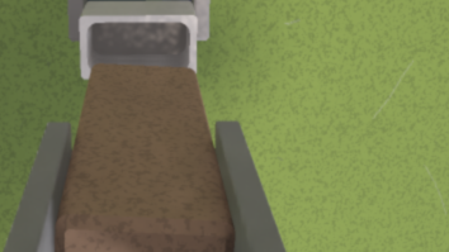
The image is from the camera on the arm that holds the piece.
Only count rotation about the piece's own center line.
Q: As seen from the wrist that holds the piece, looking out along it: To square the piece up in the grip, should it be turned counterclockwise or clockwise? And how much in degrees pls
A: 3 degrees counterclockwise
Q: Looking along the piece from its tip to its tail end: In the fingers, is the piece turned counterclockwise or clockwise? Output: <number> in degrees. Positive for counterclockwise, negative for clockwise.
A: 3
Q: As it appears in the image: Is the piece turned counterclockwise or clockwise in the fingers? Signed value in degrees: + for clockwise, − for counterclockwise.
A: 3
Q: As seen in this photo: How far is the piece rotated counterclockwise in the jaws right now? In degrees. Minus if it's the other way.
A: -3
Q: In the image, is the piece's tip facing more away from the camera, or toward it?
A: away
